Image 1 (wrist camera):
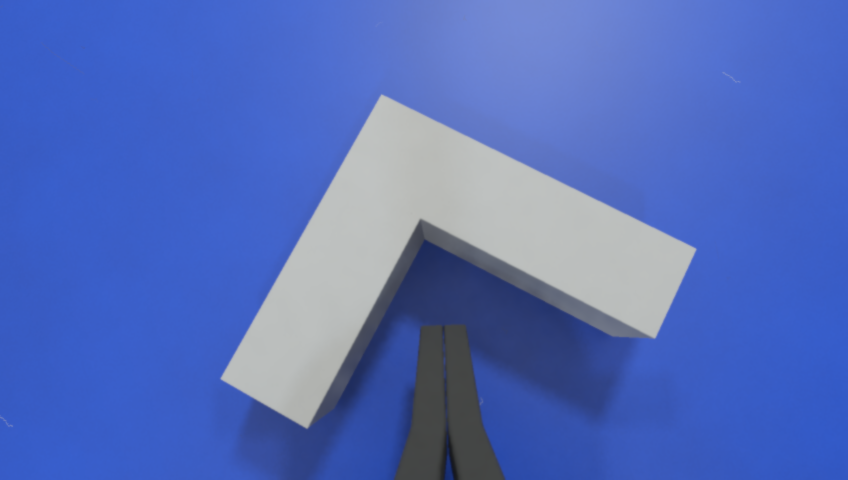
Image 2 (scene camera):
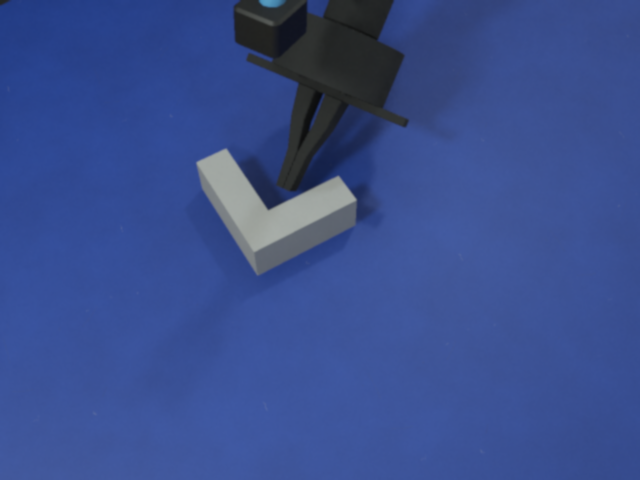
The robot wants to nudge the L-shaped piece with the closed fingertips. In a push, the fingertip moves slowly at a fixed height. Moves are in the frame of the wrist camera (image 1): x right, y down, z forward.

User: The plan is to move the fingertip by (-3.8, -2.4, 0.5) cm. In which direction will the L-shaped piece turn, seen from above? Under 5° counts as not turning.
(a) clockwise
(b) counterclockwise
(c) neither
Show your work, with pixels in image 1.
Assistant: The push goes from (443, 342) to (301, 249).
In image 1, it goes mostly left.
The center of mass is at (438, 253).
The push's line passes below the center of mass.
Pushing left, below the center of mass, turns it clockwise.
Answer: a
